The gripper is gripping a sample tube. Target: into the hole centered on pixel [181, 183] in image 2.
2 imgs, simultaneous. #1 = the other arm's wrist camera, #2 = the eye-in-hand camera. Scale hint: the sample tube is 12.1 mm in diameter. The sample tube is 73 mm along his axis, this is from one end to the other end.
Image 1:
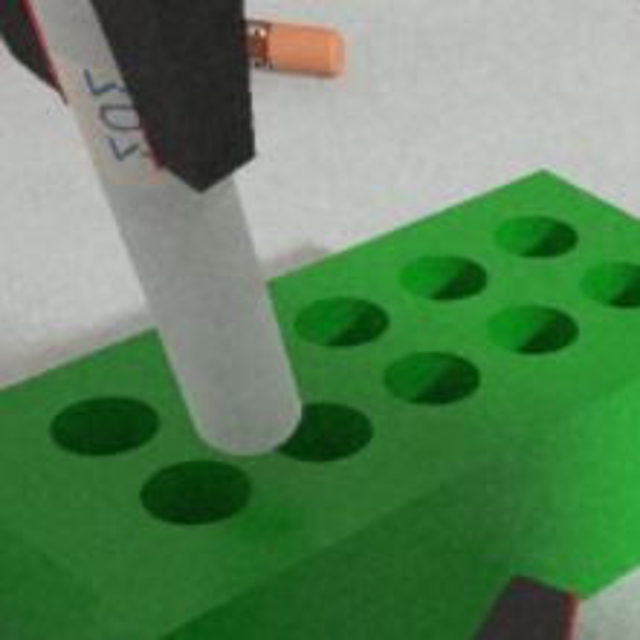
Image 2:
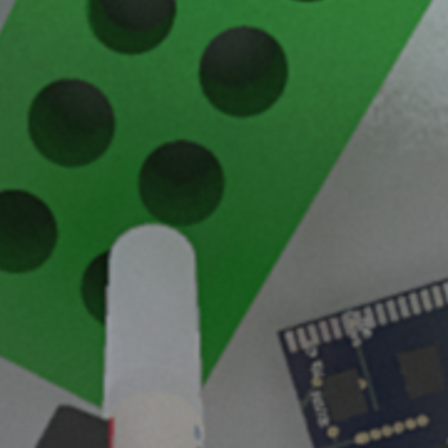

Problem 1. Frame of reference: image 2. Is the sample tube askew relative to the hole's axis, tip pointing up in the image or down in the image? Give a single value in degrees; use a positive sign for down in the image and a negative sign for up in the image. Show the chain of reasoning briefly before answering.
Tip at (152, 259)
30 mm back along its center line: (152, 379)
If it were straight, that would be at (147, 319)
The difference has a component of 62.9 px down in the image
At about 7.63 px/mm, that's 62.9 / 7.63 = 8.2 mm
Its back end leans asin(8.2 / 30) = 16° that way, so its tip points up in the image
So: -16
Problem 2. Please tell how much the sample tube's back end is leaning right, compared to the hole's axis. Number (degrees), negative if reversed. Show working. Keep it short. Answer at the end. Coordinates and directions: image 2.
Tip at (152, 259)
30 mm back along its center line: (152, 379)
If it were straight, that would be at (147, 319)
The difference has a component of 5.1 px right
At about 7.99 px/mm, that's 5.1 / 7.99 = 0.6 mm
Its back end leans asin(0.6 / 30) = 1° that way, so its tip points left
So: 1
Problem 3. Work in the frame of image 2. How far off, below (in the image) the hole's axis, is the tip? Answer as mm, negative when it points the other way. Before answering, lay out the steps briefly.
Tip at (152, 259), hole at (181, 183)
Gap along the axis ≈ 7.2 mm
Pushed straight in, it lands at (153, 247)
Its miss has a component of 63.4 px down in the image
Scale that way ≈ 6.76 px/mm
Offset = 63.4 / 6.76 = 9.4 mm
So: 9.4
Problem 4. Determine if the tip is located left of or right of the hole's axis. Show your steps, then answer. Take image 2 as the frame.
Tip at (152, 259), hole at (181, 183)
Gap along the axis ≈ 7.2 mm
Pushed straight in, it lands at (153, 247)
Its miss has a component of 27.6 px left
Scale that way ≈ 6.83 px/mm
Offset = 27.6 / 6.83 = 4.0 mm
So: left
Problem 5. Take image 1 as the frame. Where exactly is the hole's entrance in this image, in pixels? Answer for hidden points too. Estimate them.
(320, 431)
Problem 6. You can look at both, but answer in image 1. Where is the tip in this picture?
(249, 418)
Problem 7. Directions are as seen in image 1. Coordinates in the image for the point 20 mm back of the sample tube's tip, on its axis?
(208, 298)
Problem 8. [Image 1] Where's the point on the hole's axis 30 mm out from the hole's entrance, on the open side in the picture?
(294, 210)
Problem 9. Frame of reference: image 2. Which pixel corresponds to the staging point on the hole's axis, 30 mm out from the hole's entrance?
(180, 231)
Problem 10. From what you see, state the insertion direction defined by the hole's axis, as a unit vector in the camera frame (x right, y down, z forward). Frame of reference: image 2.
[0.02, -0.37, 0.93]
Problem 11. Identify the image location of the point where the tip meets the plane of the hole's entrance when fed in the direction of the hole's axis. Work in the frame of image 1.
(257, 468)
